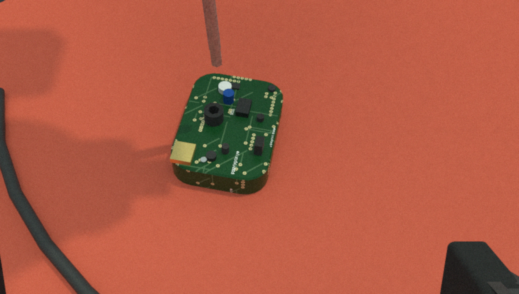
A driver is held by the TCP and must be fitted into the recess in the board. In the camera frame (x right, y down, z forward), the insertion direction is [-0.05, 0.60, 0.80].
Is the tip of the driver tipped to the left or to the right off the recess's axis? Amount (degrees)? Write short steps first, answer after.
Tip at (216, 63)
30 mm back along its center line: (210, 12)
If it were straight, that would be at (216, 8)
The difference has a component of 5.9 px to the left
At about 2.54 px/mm, that's 5.9 / 2.54 = 2.3 mm
Its tail end leans asin(2.3 / 30) = 4° that way, so its tip points to the right
So: right, 4°

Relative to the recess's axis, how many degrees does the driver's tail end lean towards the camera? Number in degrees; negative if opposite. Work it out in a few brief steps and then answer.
If it were straight, the driver would be seen about 46° from end-on
It's seen about 42° from end-on
Its tail end leans 46 - 42 = 4° nearer to the camera, so its tip points further from the camera
So: 4

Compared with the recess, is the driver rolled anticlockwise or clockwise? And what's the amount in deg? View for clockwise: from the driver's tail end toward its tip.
Hard to tell from this view: somewhere between 7° anticlockwise and 37° anticlockwise. A closer look or another angle would help.

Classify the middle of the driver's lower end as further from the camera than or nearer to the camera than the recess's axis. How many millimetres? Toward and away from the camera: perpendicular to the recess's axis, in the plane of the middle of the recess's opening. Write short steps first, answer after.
Tip at (216, 63), recess at (213, 109)
Gap along the axis ≈ 35.6 mm
Pushed straight in, it lands at (217, 116)
Its miss has a component of 6.3 px nearer to the camera
Scale that way ≈ 1.55 px/mm
Offset = 6.3 / 1.55 = 4.1 mm
So: nearer, 4.1 mm

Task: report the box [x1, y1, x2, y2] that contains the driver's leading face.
[211, 59, 222, 67]
